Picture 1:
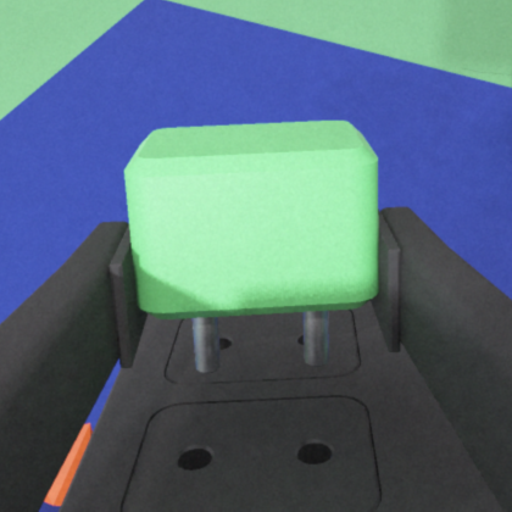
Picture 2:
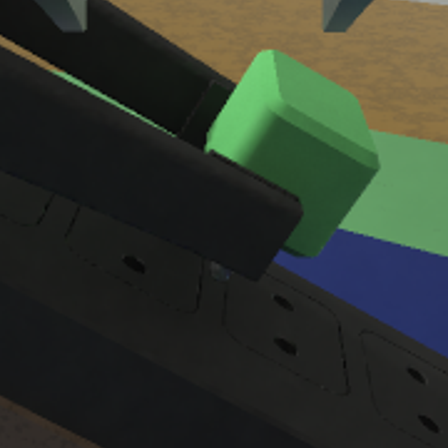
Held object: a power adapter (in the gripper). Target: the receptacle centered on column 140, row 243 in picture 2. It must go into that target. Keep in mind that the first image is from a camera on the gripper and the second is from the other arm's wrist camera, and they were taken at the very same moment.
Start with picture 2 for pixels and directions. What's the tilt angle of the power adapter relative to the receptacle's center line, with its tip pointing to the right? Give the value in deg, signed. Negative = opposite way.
-0.8
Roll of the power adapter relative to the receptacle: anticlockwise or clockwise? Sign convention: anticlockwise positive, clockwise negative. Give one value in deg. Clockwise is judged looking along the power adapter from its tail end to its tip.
+3.5
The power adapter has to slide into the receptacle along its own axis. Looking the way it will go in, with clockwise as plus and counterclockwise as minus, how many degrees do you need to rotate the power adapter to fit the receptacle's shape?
+3.5°
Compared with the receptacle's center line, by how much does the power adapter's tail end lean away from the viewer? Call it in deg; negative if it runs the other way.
-1.4
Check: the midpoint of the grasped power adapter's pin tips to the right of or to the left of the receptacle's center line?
right
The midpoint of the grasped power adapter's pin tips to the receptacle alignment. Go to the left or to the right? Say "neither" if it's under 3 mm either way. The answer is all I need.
left
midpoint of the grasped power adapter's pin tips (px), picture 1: x=263, y=365
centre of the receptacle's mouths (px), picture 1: x=254, y=454
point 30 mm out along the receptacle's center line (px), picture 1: x=239, y=279
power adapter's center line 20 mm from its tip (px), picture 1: x=257, y=258
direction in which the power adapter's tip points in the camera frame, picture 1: [0.04, 0.97, 0.25]
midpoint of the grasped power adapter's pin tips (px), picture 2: x=216, y=254
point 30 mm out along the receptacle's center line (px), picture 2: x=211, y=129
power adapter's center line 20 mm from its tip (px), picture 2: x=266, y=180
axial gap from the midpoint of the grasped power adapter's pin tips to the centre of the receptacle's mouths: 6.9 mm
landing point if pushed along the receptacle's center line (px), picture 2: x=200, y=279
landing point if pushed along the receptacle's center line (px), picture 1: x=265, y=399
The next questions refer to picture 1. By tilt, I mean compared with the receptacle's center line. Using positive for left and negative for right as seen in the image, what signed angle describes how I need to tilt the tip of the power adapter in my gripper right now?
-1.5°
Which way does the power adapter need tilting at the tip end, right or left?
Right
